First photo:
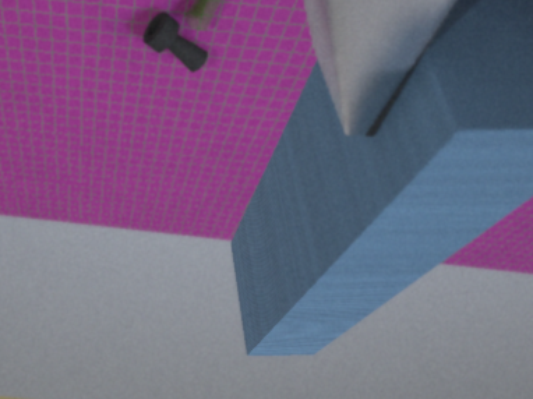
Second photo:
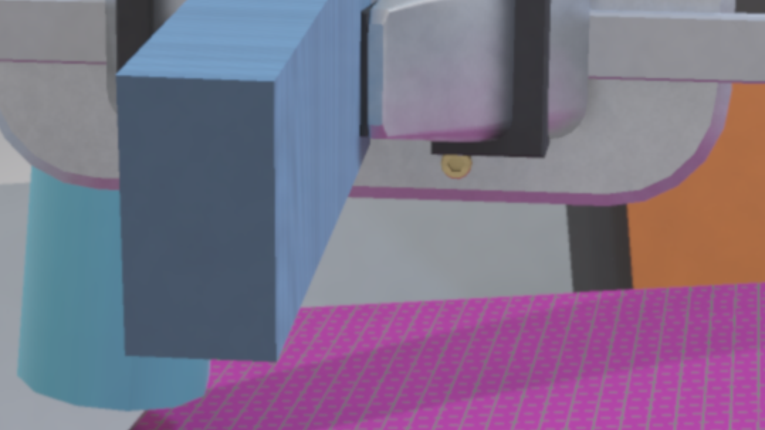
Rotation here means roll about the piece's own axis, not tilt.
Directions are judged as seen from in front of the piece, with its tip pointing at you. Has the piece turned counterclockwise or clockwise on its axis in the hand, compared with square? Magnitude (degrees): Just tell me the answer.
1° clockwise
